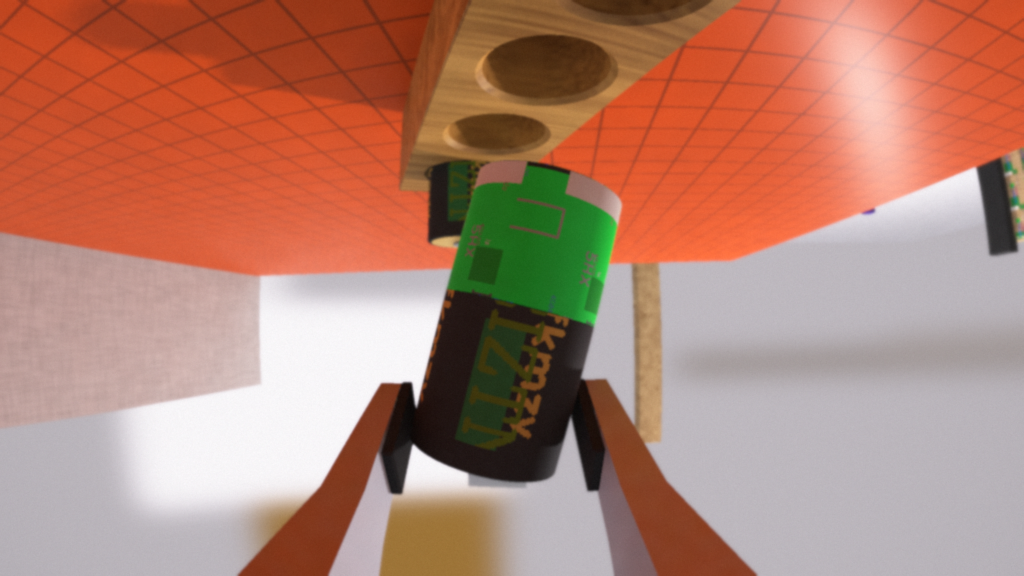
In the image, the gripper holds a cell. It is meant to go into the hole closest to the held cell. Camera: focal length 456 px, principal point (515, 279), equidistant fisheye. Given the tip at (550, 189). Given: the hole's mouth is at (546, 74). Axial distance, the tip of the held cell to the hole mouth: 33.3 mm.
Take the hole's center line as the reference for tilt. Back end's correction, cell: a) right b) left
a
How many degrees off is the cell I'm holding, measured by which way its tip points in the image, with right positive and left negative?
15°
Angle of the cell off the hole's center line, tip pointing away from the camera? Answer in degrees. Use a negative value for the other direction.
2
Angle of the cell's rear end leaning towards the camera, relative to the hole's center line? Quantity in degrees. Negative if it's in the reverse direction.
2
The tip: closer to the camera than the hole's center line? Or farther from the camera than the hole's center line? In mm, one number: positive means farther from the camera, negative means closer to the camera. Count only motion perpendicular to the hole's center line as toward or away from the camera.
-5.4
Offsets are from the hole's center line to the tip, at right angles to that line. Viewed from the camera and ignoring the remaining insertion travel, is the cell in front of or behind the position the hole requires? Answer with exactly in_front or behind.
in_front
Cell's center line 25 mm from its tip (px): (523, 296)
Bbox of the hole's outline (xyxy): [482, 38, 611, 103]
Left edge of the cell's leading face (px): (481, 175)
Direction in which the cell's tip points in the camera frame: [0.25, -0.96, 0.10]
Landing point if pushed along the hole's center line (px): (544, 64)
